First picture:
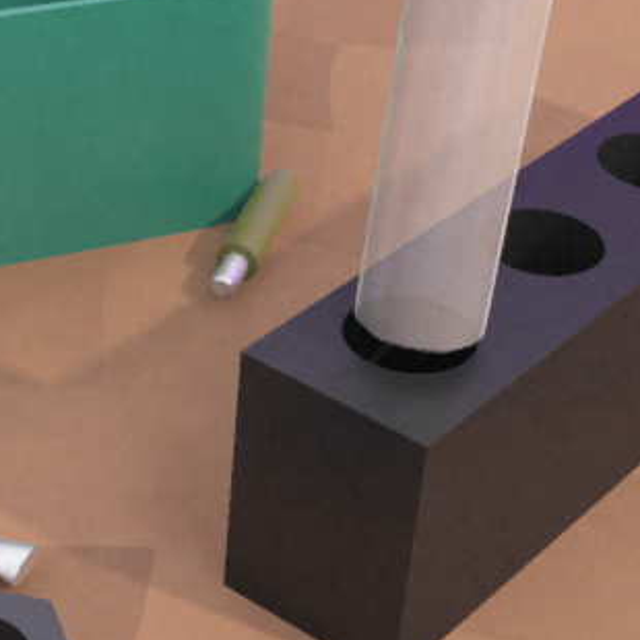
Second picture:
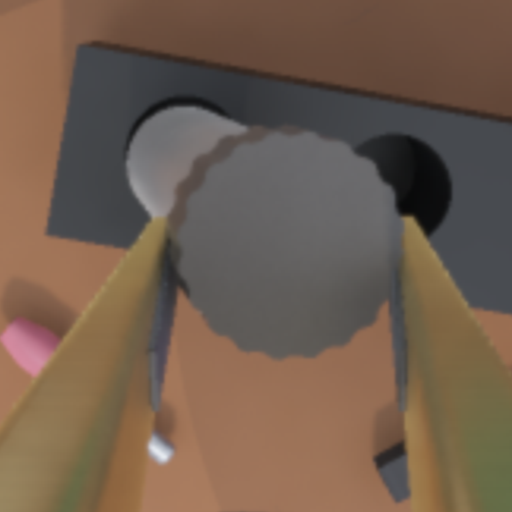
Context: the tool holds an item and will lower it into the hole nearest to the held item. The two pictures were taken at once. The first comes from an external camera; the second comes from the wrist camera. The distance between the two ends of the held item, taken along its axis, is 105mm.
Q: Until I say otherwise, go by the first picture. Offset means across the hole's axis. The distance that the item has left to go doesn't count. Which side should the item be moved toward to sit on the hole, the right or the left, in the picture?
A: left
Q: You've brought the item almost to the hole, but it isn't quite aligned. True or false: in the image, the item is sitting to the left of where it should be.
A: False
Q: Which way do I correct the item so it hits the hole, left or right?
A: left
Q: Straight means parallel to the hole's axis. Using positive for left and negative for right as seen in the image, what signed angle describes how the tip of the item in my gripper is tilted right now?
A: 2°
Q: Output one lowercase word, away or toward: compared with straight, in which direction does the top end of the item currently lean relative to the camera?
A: away
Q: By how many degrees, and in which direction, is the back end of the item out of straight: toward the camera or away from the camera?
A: 7°, away from the camera
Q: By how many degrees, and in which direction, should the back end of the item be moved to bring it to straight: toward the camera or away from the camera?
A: 7°, toward the camera
